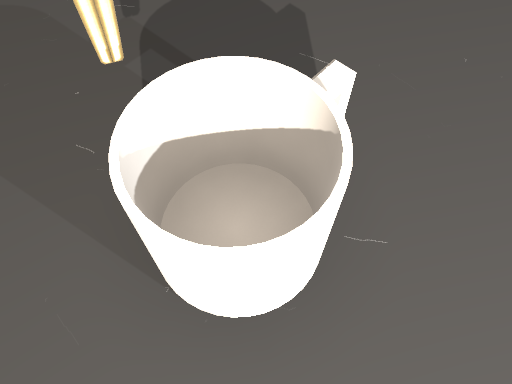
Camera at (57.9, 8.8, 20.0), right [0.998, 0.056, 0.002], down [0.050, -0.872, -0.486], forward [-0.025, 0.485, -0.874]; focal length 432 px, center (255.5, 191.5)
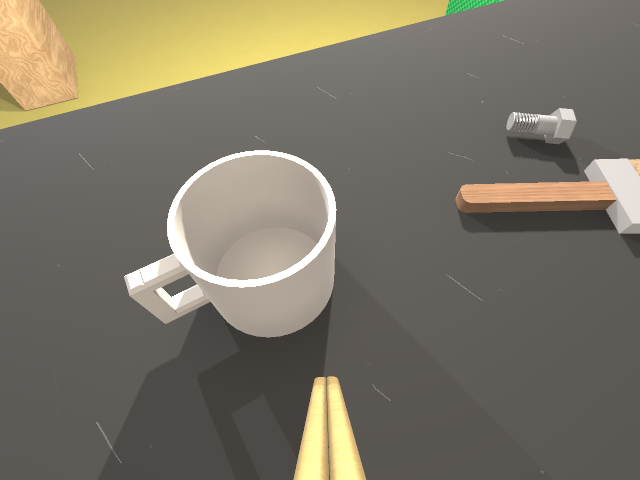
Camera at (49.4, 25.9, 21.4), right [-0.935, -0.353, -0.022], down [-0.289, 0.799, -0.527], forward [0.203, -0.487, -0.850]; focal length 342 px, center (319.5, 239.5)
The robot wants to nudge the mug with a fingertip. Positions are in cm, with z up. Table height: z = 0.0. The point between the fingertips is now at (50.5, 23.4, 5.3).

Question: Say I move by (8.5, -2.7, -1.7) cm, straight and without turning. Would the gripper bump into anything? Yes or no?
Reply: Yes
